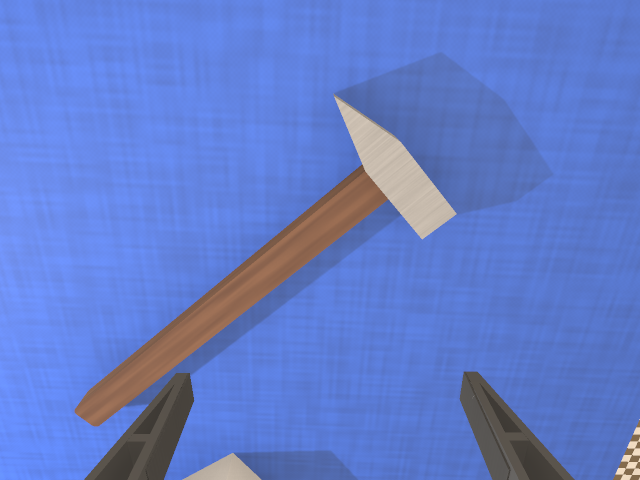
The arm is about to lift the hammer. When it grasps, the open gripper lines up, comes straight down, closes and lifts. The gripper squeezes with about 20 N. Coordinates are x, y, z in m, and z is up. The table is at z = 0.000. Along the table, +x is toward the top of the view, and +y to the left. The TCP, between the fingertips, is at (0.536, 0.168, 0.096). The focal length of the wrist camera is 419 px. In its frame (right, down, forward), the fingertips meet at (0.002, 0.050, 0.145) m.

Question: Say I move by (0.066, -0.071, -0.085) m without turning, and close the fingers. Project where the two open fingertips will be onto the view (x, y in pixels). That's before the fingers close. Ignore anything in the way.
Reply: (377, 150) and (574, 148)

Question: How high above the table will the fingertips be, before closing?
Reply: 0.011 m

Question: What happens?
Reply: A finger hits the hammer on the way in.

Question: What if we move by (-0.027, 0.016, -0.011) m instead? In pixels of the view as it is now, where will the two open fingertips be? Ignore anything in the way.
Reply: (168, 421) and (404, 420)

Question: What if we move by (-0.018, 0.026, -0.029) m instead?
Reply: (156, 371) and (375, 370)

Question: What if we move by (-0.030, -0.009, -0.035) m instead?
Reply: (242, 384) and (448, 383)

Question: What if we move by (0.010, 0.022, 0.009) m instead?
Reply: (111, 383) and (404, 382)

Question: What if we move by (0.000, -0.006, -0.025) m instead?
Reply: (225, 343) and (458, 341)

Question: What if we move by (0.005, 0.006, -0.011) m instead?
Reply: (184, 354) and (438, 353)

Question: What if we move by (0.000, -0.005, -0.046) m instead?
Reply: (233, 314) and (442, 313)
